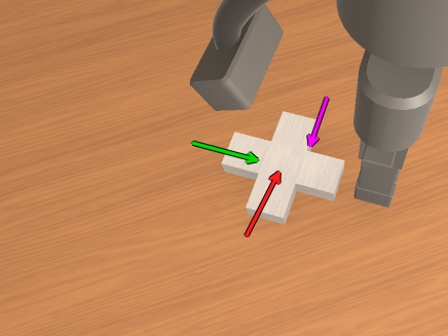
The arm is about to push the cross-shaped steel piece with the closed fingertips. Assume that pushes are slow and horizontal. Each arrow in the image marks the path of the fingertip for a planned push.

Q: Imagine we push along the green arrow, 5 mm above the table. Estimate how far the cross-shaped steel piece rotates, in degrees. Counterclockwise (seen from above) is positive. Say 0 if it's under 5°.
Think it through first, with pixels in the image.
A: The push goes from (193, 143) to (256, 159).
In the image, it goes mostly right.
The center of mass is at (283, 166).
The push's line passes through the center of mass.
Pushing right, through the center of mass, slides it with almost no turn.
Answer: 0
